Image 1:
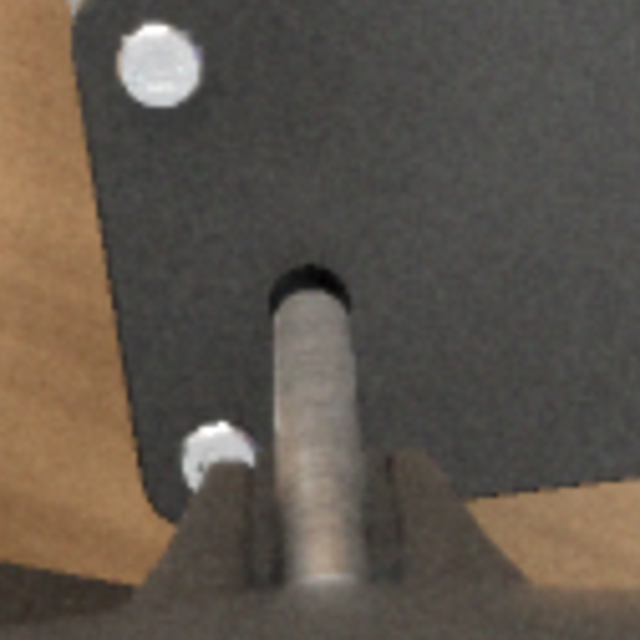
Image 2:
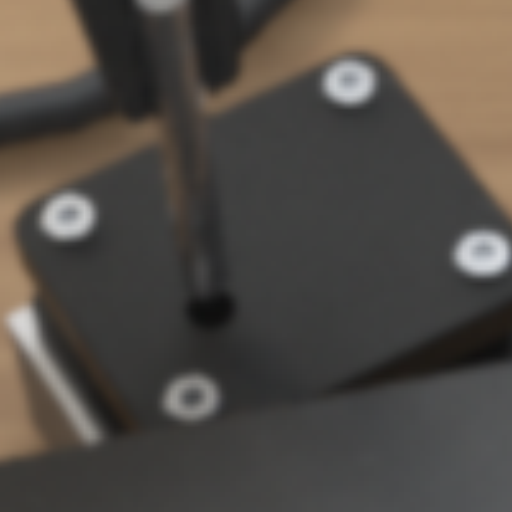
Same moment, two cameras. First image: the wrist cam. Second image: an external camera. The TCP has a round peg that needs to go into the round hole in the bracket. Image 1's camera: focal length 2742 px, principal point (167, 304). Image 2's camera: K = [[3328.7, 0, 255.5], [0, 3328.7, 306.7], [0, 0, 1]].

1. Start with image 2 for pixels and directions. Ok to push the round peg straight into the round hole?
Yes. It's lined up and straight, so push it straight in.
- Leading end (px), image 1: (310, 326)
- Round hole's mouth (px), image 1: (309, 303)
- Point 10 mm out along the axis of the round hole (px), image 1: (312, 357)
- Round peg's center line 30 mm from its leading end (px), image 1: (323, 519)
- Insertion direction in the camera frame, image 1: [0.03, -0.33, 0.94]
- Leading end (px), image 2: (205, 279)
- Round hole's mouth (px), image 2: (210, 308)
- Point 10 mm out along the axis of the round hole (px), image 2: (201, 247)
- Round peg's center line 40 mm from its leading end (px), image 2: (163, 7)
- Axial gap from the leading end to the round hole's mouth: 0.0047 m
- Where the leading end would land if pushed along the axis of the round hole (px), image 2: (210, 307)
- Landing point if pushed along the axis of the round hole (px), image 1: (309, 301)
